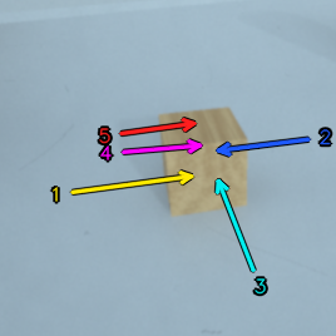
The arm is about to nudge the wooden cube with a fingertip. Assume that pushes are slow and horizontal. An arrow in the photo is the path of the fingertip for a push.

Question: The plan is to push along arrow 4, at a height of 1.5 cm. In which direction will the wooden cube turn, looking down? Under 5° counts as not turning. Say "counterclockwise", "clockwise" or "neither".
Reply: clockwise
